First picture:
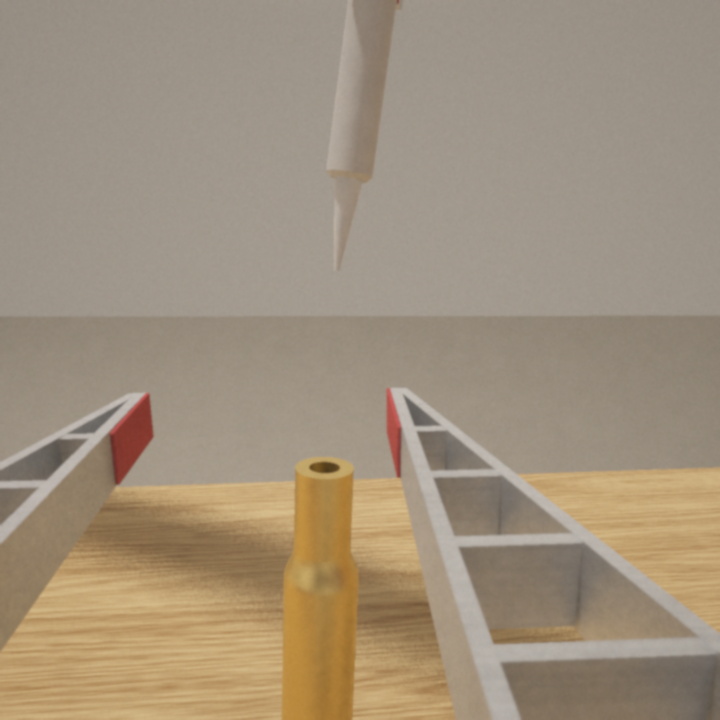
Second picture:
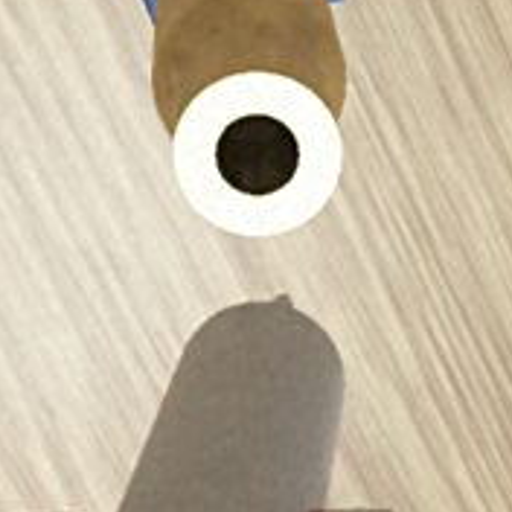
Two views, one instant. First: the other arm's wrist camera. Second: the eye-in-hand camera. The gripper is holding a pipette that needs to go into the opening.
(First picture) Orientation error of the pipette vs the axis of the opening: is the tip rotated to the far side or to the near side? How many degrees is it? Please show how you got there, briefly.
If it were straight, the pipette would be seen about 86° from end-on
It's seen about 90° from end-on
Its back end leans 90 - 86 = 4° to the far side, so its tip points to the near side
Answer: 4° to the near side
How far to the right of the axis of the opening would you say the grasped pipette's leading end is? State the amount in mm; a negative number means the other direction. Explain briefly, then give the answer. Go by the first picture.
Tip at x=336, y=270, opening at x=324, y=467
Gap along the axis ≈ 44.7 mm
Pushed straight in, it lands at x=330, y=469
Its miss has a component of 5.7 px right
Scale that way ≈ 4.4 px/mm
Offset = 5.7 / 4.4 = 1.3 mm
Answer: 1.3
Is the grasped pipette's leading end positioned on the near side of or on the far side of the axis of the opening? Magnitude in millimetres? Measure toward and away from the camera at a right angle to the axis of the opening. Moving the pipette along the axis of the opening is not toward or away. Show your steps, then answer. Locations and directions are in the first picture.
The first picture: tip at x=336, y=270, opening at x=324, y=467
The second picture: tip at x=283, y=302, opening at x=257, y=155
Let g be the gap along the axis, d the offset away from the first picture's camera, and s the offset to the right in the first picture
s ≈ 1.3 mm
In the first picture it looks 41.1 mm out along the axis: 0.93 g + 0.37 d = 41.1
In the second picture it looks 0.7 mm across the axis (right is positive): -0.96 d - 0.26 s = 0.7
Solving: g = 44.6 mm, d = -1.1 mm
Answer: 1.1 mm to the near side
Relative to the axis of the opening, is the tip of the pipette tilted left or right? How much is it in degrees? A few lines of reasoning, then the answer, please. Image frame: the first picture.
Tip at x=336, y=270
50 mm back along its center line: x=369, y=21
If it were straight, that would be at x=344, y=12
The difference has a component of 25.9 px right
At about 5.05 px/mm, that's 25.9 / 5.05 = 5.1 mm
Its back end leans asin(5.1 / 50) = 6° that way, so its tip points left
Answer: 6° left
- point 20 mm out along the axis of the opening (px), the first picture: x=327, y=382
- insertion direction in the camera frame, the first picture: [-0.04, 0.98, 0.21]
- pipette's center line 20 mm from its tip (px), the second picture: x=261, y=382
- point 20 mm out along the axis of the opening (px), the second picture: x=264, y=222
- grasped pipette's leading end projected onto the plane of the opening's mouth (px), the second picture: x=264, y=136
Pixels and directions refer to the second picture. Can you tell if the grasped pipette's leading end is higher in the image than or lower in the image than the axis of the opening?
higher
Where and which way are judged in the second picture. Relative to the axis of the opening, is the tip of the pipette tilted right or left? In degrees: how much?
6° right
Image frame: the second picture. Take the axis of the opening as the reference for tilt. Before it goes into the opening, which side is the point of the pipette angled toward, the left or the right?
It's angled toward the right.
